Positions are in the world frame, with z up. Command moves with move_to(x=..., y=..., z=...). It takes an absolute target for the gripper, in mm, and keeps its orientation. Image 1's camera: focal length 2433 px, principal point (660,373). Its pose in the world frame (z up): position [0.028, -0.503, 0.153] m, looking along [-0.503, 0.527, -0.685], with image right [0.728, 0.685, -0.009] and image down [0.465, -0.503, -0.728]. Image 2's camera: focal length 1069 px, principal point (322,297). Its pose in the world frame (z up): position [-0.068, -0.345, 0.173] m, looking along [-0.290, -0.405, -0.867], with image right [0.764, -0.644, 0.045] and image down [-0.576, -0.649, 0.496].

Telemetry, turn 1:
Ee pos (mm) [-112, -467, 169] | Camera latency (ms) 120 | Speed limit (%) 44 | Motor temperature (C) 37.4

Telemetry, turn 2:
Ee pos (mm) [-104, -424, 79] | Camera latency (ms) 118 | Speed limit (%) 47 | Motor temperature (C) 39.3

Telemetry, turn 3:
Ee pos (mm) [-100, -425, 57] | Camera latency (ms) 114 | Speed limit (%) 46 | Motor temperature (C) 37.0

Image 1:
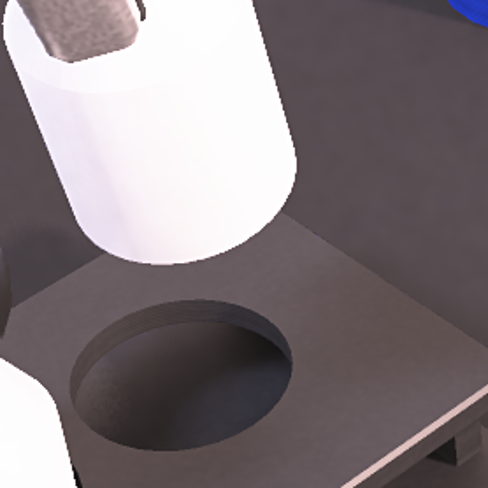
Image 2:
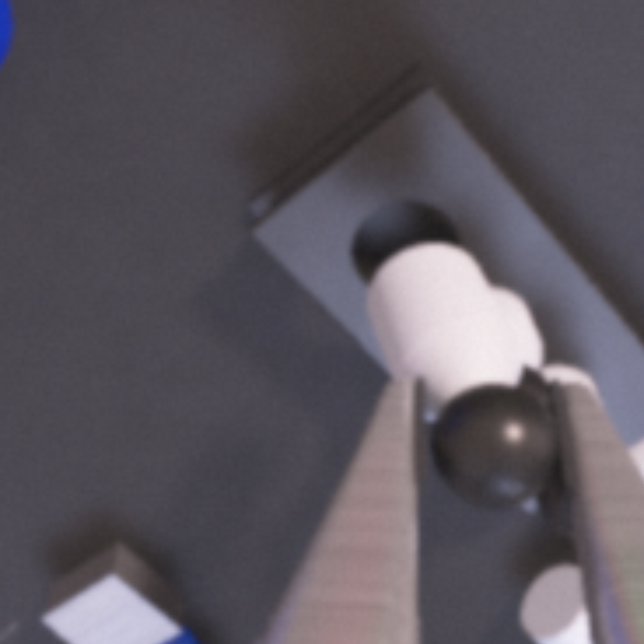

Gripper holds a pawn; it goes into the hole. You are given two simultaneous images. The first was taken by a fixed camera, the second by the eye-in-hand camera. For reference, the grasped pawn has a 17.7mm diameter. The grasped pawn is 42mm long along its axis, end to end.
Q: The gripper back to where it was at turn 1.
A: move_to(x=-112, y=-467, z=169)
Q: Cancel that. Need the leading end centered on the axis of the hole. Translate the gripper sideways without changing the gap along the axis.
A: move_to(x=-102, y=-427, z=57)
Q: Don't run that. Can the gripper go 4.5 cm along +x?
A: move_to(x=-55, y=-425, z=57)
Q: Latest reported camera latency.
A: 114 ms
